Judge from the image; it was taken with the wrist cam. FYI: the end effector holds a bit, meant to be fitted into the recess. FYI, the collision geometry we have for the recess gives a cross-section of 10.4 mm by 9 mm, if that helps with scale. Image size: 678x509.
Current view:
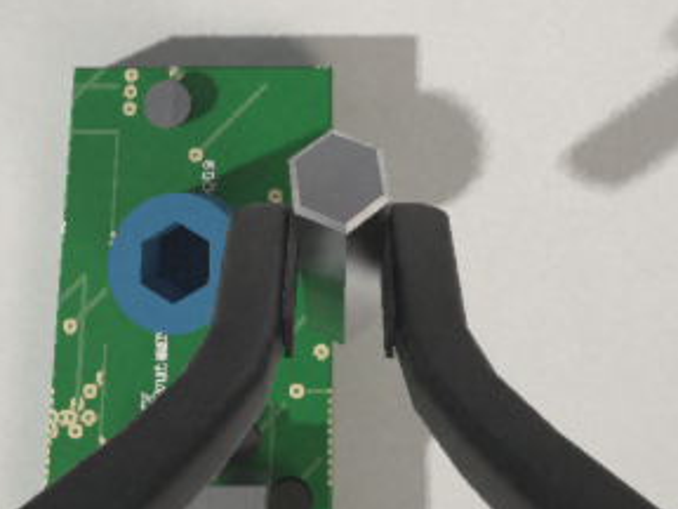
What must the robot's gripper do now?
Tilt the bit's rear end 21 degrees down in the image, pivoting on its tip. Twist it 8 degrees clockwise, as seen from its rear end. Shift the bit 21.4 mm left and 5.1 mm up in the image. Then push it straight in.
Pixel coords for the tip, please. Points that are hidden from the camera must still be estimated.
[339, 306]
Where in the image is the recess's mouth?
[175, 262]
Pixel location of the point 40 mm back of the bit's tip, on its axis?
[339, 186]
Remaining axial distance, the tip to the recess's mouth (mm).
Hard to tell when looking along the axis: roughly 0 to 6 mm. A side view would help.
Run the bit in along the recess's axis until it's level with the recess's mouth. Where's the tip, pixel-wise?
[339, 303]
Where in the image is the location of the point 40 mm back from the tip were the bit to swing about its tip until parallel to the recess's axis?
[333, 367]
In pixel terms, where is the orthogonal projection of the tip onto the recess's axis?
[171, 263]
